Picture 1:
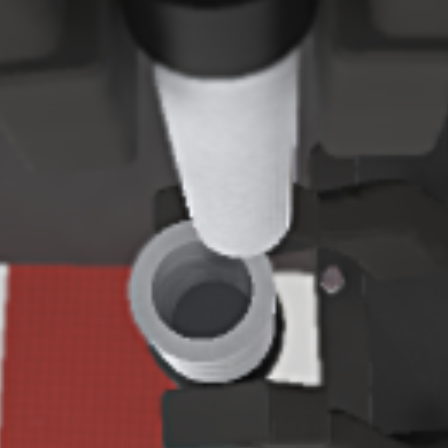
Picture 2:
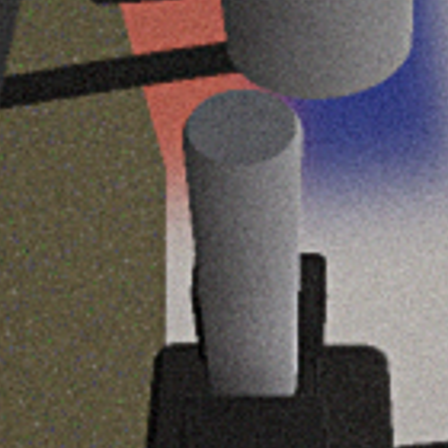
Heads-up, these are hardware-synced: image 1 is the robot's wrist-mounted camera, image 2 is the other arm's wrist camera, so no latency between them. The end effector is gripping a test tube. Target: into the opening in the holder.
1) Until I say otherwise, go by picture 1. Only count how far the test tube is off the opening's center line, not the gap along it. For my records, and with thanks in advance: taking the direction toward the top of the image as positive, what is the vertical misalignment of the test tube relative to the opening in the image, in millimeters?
+7.5 mm
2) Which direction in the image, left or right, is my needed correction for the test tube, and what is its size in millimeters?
Left, 4.6 mm
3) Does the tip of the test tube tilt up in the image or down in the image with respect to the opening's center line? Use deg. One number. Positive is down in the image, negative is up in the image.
+4
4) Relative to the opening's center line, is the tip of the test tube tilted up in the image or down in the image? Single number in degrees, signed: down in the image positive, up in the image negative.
+4
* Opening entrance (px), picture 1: [201, 289]
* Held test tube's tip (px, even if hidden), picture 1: [241, 211]
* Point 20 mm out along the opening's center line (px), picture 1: [187, 250]
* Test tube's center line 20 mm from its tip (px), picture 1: [234, 139]
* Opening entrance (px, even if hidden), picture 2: [319, 36]
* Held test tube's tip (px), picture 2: [241, 125]
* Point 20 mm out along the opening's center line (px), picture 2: [327, 185]
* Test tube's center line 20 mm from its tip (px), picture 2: [247, 260]
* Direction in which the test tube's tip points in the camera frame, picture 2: [0.06, -0.61, -0.79]
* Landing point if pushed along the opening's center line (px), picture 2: [234, 76]
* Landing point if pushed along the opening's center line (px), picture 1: [243, 225]
